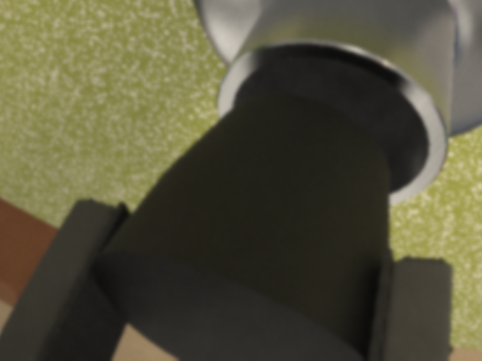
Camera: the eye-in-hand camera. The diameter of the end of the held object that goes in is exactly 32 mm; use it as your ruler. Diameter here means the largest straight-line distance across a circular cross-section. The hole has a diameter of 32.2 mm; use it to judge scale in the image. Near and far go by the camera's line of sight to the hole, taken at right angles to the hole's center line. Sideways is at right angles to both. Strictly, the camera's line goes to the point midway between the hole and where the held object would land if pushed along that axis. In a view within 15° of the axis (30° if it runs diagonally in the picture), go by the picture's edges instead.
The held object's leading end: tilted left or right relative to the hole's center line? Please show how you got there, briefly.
Leading end at (302,162)
30 mm back along its center line: (230,334)
If it were straight, that would be at (247,342)
The difference has a component of 18.8 px left
At about 8.86 px/mm, that's 18.8 / 8.86 = 2.1 mm
Its tail end leans asin(2.1 / 30) = 4° that way, so its leading end points right
Final answer: right

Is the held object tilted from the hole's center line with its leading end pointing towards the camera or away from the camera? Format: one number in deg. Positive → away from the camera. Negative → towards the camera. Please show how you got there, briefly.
If it were straight, the held object would be seen about 51° from end-on
It's seen about 50° from end-on
Its tail end leans 51 - 50 = 1° towards the camera, so its leading end points away from the camera
Final answer: 1
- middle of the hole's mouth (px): (328,138)
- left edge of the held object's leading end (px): (222,128)
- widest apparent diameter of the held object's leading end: 178 px
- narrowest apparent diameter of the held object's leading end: 111 px
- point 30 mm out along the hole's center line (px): (281,303)
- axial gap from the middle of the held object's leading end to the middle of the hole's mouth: 6.7 mm
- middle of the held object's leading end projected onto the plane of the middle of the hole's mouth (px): (312,131)
